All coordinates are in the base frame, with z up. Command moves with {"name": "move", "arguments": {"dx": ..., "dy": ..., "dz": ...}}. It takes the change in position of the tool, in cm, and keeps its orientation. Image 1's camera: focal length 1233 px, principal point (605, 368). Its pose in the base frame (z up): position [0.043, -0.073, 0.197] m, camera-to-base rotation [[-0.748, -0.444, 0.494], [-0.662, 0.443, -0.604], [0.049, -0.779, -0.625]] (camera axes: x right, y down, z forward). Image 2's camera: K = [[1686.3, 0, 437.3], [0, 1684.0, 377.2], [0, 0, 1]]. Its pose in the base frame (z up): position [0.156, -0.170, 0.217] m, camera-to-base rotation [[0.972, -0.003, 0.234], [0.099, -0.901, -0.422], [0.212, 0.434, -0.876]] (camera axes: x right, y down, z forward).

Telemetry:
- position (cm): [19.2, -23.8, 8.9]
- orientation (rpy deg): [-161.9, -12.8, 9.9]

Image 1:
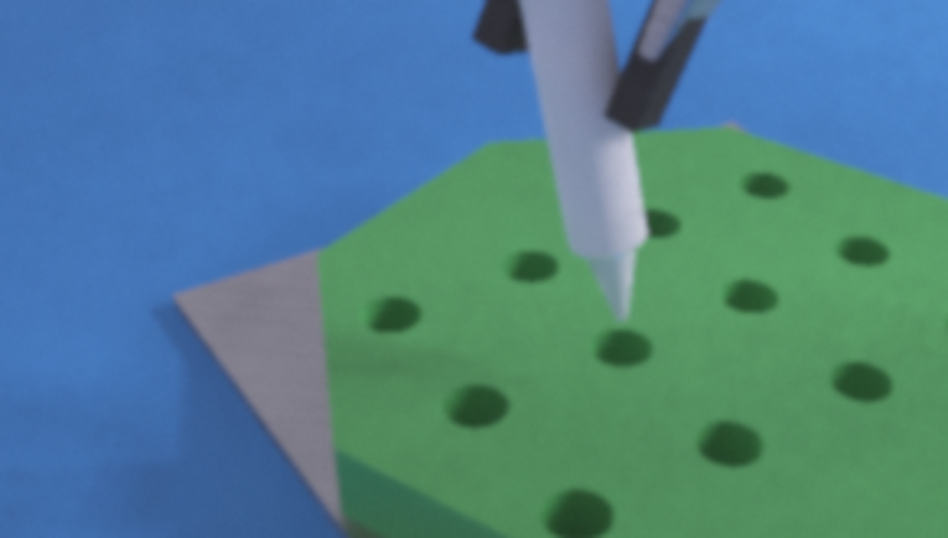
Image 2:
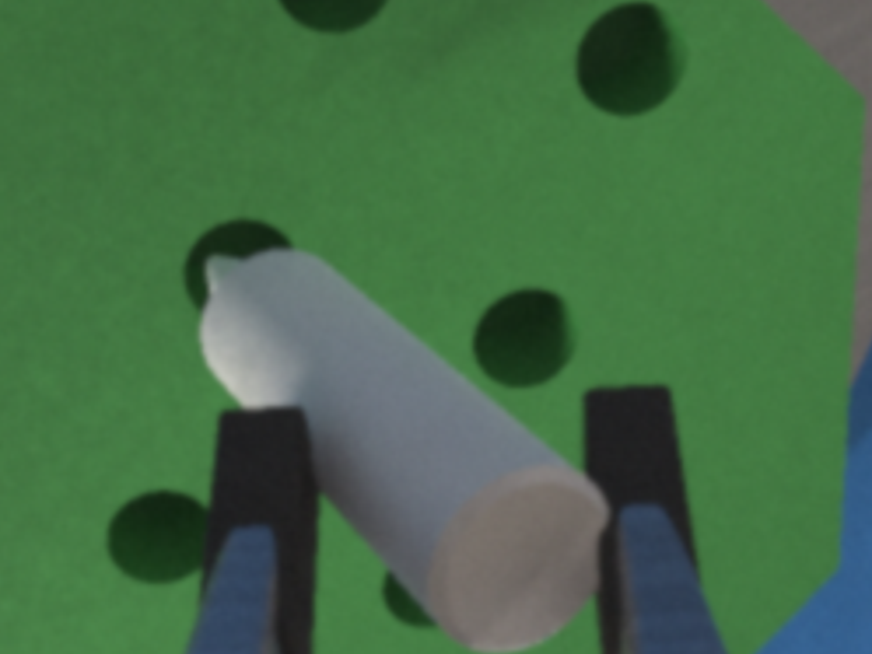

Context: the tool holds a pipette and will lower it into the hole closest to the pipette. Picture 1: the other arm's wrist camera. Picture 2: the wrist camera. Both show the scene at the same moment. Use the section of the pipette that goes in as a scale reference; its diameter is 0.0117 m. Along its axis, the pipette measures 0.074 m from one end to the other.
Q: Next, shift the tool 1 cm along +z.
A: {"name": "move", "arguments": {"dx": 0.0, "dy": 0.0, "dz": 1.0}}
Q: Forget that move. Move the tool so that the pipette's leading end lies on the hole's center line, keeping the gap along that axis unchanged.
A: {"name": "move", "arguments": {"dx": 0.5, "dy": -0.7, "dz": 0.0}}
